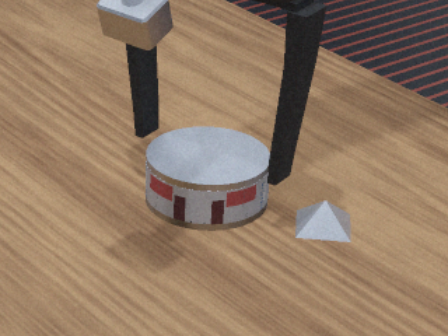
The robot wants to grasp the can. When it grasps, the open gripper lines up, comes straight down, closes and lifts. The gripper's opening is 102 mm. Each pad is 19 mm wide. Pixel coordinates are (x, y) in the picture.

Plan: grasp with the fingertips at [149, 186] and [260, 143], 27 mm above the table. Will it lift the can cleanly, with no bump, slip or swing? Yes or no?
Yes
